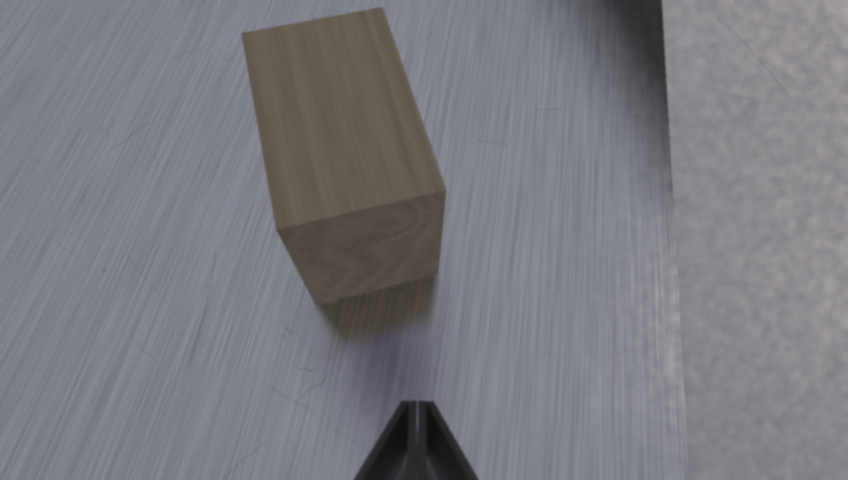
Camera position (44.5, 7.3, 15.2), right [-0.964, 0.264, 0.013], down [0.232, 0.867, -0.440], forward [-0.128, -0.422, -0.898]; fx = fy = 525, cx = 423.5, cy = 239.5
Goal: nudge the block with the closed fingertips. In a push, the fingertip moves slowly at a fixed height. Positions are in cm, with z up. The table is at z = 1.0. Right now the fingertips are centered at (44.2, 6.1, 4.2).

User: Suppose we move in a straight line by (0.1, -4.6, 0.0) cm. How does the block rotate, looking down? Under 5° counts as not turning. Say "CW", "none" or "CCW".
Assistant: none

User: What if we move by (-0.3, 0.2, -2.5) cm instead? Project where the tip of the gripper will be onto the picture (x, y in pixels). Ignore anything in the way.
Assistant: (431, 443)

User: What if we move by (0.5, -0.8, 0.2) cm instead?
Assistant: (380, 391)
